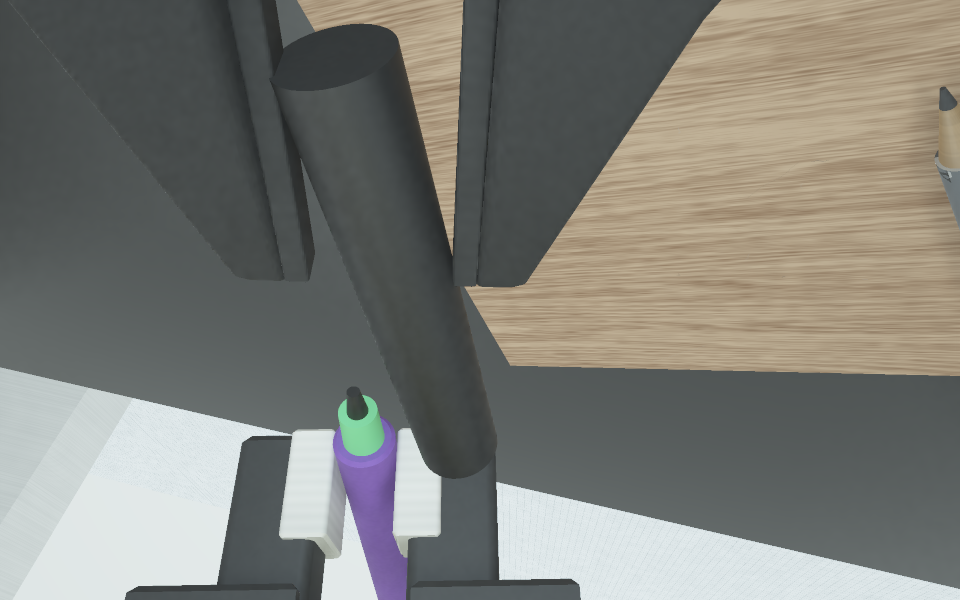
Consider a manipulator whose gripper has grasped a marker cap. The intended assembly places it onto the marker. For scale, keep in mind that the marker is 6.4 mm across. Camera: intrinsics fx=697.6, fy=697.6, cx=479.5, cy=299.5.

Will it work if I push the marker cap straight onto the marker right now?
No. Swing the marker cap's tail end 8° right and 3° closer to the camera, pivoting on its leading end. Shift the marker cap 13.0 mm left and 12.7 mm farther from the camera. Then push it straight on.
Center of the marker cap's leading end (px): (459, 445)
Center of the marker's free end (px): (353, 391)
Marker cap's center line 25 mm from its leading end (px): (417, 315)
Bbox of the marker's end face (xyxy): [346, 386, 359, 397]
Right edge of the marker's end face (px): (359, 390)
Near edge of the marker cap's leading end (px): (466, 478)
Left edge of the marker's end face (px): (346, 392)
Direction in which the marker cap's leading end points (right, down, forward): [0.15, 0.68, 0.71]
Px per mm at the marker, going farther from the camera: 5.7
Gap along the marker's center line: 2.2 mm
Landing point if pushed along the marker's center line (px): (459, 453)
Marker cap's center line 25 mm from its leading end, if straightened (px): (453, 316)
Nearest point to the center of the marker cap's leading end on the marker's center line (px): (351, 382)
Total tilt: 9°
